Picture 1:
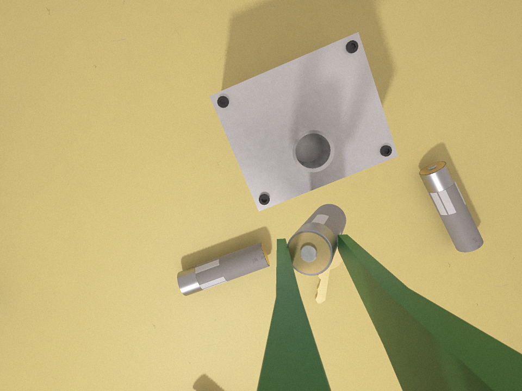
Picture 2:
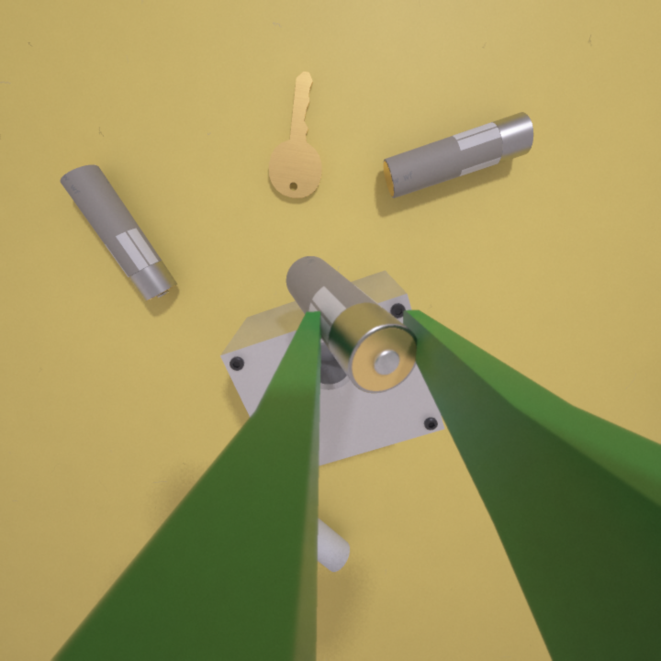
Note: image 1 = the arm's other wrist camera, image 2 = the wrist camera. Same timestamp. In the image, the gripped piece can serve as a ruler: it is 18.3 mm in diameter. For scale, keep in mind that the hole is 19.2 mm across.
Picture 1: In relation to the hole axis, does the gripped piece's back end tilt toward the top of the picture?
Yes

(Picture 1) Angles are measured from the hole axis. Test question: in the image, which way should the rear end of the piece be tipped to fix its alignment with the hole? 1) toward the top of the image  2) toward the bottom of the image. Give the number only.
2

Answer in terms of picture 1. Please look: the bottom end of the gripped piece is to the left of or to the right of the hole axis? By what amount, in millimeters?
9.8 mm right

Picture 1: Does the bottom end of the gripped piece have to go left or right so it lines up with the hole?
Left

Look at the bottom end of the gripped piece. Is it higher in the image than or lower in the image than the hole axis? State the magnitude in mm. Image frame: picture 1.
37.9 mm lower

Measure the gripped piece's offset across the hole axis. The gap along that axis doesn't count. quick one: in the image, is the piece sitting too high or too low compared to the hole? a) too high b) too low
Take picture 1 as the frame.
b

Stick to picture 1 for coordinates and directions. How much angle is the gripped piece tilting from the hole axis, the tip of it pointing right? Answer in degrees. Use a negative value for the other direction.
18
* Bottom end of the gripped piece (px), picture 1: (329, 219)
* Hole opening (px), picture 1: (313, 151)
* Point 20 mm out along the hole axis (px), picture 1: (319, 156)
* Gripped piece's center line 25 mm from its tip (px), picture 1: (323, 229)
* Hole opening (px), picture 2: (328, 366)
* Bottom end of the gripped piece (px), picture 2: (309, 279)
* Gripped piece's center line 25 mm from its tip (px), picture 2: (329, 301)
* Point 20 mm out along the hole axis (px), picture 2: (329, 388)
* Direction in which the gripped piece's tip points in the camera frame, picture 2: [-0.32, -0.41, 0.85]
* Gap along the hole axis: 2.9 mm
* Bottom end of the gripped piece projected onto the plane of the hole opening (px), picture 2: (309, 277)
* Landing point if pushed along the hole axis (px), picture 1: (328, 218)

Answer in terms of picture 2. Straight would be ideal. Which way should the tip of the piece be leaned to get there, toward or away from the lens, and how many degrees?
Away from the lens, 6°
